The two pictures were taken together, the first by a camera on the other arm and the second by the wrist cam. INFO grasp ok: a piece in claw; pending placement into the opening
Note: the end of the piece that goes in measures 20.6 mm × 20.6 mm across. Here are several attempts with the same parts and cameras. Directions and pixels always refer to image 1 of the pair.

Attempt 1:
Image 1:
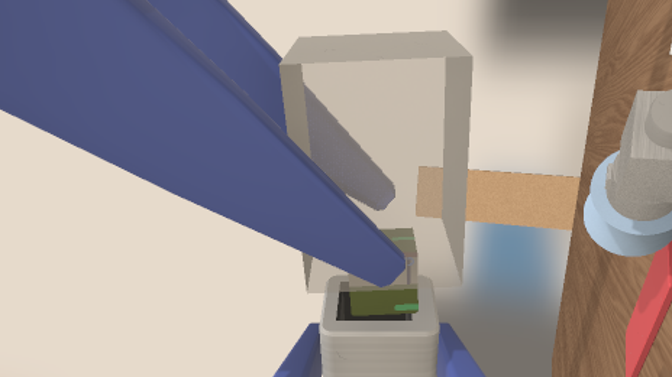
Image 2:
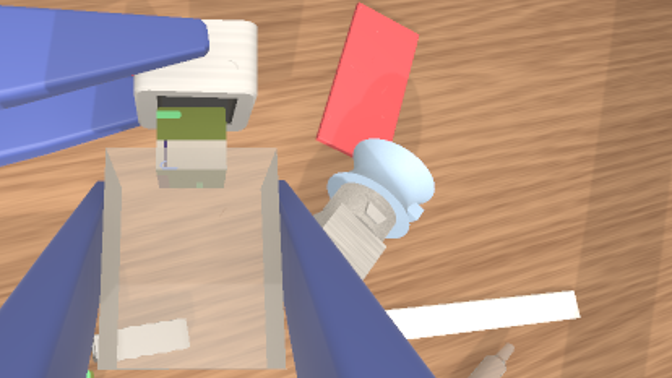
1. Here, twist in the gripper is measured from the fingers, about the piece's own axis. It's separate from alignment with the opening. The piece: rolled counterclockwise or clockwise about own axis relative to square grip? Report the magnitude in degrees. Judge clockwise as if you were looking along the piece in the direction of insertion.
0.0°

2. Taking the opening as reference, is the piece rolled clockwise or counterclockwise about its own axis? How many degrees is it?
1.6° counterclockwise

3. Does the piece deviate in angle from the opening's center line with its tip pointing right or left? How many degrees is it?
2.1° right

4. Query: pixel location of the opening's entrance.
(374, 300)

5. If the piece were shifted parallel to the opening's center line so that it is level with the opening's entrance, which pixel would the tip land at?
(383, 302)

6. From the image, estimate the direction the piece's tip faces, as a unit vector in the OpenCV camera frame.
[0.04, 0.84, 0.54]

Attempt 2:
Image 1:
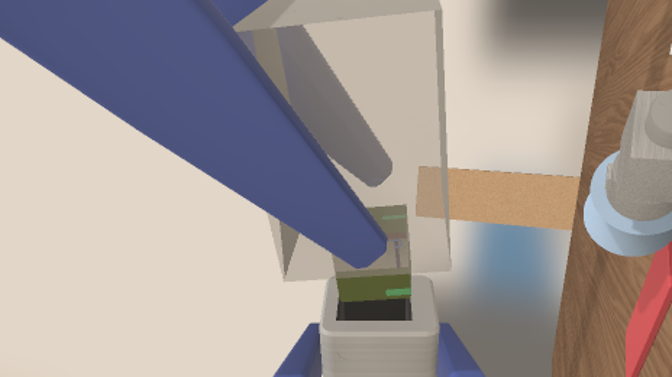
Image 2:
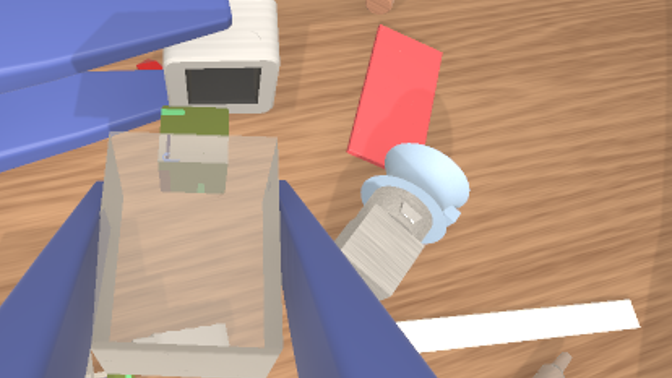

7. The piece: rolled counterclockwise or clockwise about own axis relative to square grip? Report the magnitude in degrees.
0.1° clockwise

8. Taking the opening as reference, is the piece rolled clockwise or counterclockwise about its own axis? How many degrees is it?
2.4° clockwise

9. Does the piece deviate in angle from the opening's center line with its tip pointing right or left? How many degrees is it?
5.9° right

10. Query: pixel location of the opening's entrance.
(374, 300)

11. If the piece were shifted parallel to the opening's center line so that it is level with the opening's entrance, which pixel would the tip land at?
(377, 315)

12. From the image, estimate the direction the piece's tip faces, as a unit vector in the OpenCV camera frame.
[0.10, 0.80, 0.58]

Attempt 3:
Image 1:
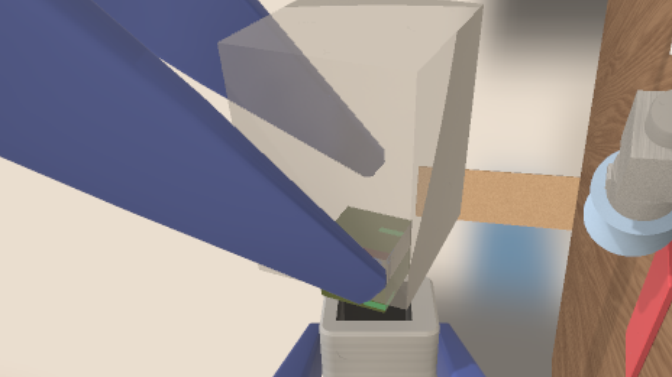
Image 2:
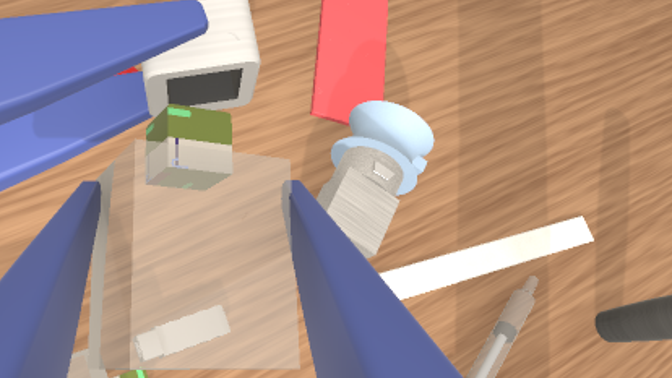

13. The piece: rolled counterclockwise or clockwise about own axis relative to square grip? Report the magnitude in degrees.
22.3° clockwise

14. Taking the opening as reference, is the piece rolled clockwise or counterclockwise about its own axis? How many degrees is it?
22.3° clockwise

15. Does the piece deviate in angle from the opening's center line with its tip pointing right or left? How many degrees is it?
0.2° right

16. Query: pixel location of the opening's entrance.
(374, 300)

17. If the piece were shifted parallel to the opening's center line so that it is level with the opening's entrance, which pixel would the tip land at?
(367, 312)

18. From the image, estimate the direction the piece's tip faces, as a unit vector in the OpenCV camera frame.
[0.00, 0.73, 0.68]

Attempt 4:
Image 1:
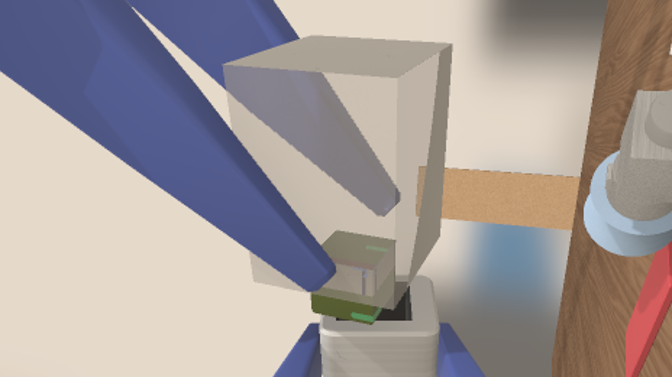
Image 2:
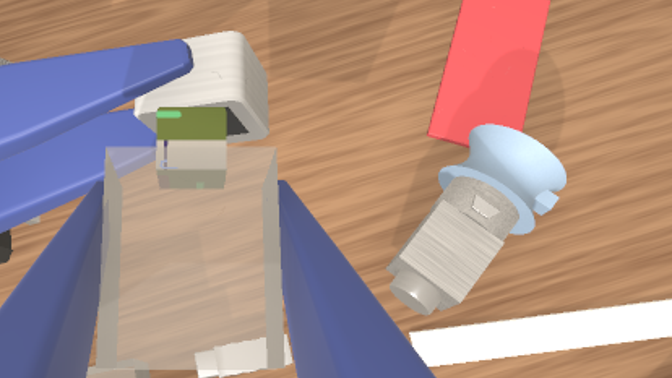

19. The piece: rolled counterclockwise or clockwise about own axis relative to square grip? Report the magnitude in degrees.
0.5° counterclockwise

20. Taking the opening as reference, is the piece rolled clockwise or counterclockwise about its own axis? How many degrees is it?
20.2° clockwise

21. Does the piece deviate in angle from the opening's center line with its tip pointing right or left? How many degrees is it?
0.0°

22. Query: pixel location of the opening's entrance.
(374, 300)

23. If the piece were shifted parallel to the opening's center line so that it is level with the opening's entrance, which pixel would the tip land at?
(354, 303)

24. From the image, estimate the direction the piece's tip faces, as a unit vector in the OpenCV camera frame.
[0.00, 0.83, 0.56]
